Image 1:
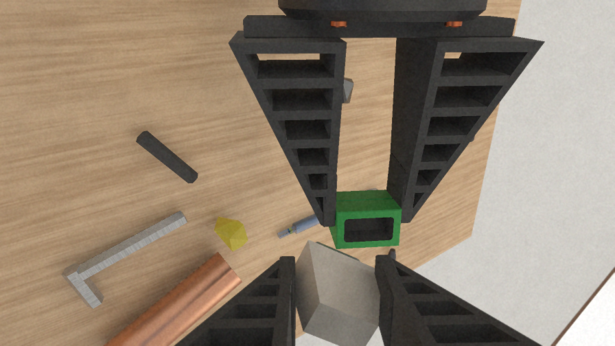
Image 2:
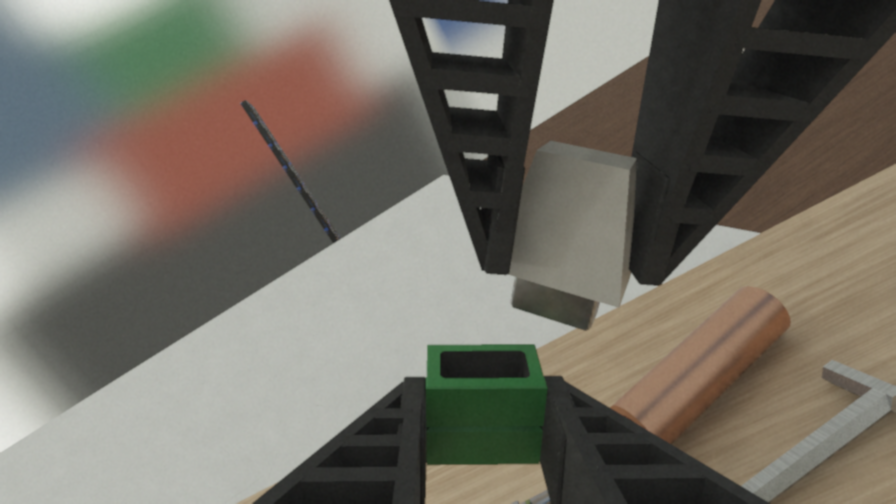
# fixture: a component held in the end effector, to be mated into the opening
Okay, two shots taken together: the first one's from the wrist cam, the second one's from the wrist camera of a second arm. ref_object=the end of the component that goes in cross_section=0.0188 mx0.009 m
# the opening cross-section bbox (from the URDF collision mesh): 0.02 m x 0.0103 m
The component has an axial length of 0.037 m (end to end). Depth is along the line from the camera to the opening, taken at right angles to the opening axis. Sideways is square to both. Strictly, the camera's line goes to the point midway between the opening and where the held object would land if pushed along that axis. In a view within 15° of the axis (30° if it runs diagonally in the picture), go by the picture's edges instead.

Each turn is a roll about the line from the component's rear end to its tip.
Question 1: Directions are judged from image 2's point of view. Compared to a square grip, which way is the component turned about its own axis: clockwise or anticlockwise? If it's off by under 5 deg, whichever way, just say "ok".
clockwise
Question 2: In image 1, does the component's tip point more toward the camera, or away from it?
away
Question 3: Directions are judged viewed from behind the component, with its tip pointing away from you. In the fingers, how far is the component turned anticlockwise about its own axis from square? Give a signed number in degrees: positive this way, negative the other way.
-26
